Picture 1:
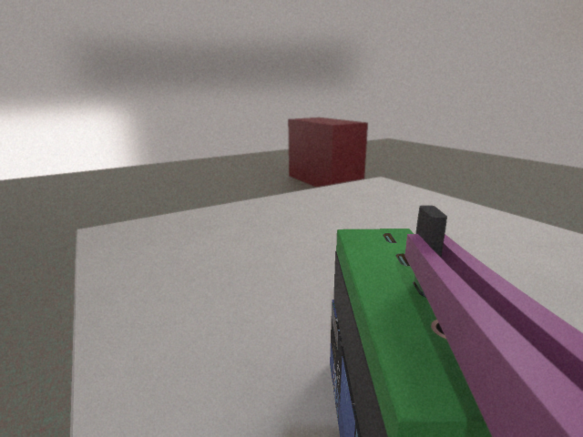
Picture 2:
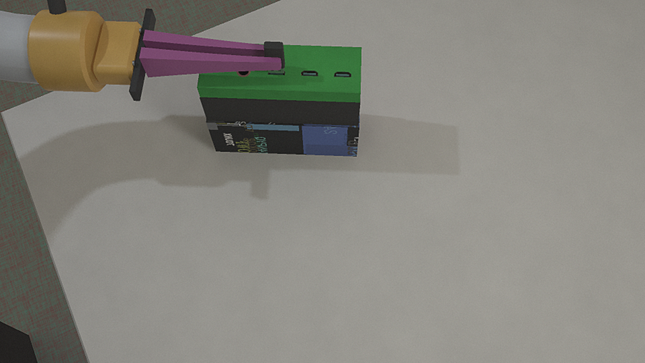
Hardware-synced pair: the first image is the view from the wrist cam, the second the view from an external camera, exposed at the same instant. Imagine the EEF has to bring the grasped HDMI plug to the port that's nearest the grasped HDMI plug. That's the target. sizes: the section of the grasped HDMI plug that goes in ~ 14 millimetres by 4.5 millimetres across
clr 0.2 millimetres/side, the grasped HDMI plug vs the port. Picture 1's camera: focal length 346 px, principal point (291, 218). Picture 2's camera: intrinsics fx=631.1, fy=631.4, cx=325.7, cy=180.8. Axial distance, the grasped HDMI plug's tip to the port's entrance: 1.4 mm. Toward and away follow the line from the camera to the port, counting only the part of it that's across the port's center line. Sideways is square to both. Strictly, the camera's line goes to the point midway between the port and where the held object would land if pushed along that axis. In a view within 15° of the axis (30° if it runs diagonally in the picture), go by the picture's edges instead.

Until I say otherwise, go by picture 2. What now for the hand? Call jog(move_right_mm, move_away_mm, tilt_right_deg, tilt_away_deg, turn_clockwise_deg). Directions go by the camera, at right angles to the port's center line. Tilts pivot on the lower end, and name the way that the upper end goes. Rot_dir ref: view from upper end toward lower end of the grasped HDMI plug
jog(0.0, -0.1, 0, 0, 0)
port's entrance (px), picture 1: (422, 288)
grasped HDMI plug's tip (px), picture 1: (422, 286)
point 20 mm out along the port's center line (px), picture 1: (427, 250)
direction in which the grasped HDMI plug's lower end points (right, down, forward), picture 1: [0.01, 0.94, 0.35]
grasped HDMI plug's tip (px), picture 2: (276, 71)
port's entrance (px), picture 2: (276, 72)
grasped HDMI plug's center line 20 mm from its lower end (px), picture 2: (274, 57)
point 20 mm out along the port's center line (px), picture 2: (274, 58)
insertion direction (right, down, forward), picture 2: [0.00, 0.43, 0.90]
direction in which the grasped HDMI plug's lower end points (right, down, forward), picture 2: [0.00, 0.42, 0.91]
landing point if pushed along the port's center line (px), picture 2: (276, 72)
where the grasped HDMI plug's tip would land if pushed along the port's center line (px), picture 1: (421, 288)
